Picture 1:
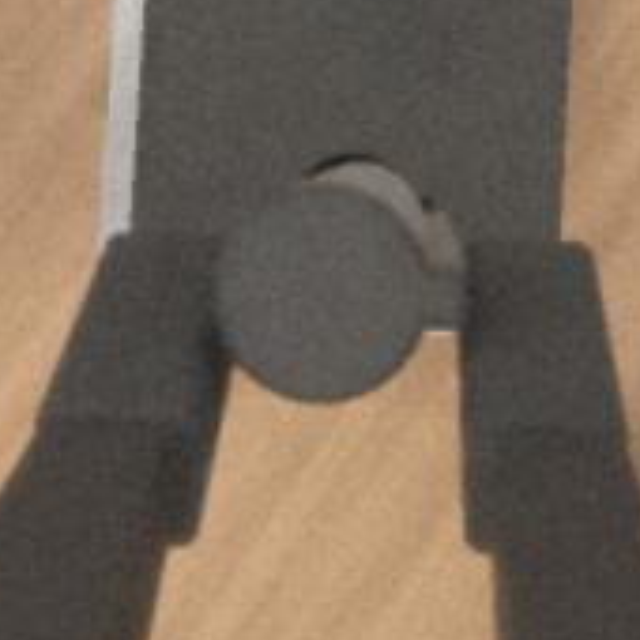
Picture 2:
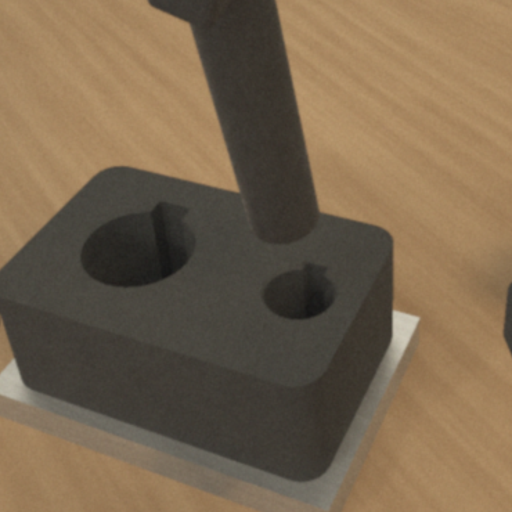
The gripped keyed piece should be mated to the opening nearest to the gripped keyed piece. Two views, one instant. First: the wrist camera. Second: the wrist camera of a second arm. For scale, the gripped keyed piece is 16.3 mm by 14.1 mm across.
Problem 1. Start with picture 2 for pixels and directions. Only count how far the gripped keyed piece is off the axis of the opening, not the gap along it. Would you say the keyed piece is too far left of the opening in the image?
Yes
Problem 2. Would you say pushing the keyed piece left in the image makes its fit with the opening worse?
Yes
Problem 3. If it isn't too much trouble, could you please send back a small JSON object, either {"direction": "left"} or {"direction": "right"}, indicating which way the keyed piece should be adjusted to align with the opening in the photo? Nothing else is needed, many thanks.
{"direction": "right"}
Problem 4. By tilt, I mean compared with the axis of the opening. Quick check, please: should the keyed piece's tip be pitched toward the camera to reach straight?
Yes
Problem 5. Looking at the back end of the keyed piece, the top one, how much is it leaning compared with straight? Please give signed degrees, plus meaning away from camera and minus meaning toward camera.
-12°
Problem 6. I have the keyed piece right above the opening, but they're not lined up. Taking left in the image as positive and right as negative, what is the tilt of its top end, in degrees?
6°
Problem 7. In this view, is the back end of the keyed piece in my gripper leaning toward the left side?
Yes
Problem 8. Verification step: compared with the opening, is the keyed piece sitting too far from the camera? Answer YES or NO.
NO
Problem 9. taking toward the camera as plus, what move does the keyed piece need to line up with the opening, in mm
-3.5 mm
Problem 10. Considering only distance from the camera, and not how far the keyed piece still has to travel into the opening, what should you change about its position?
Move it farther from the camera
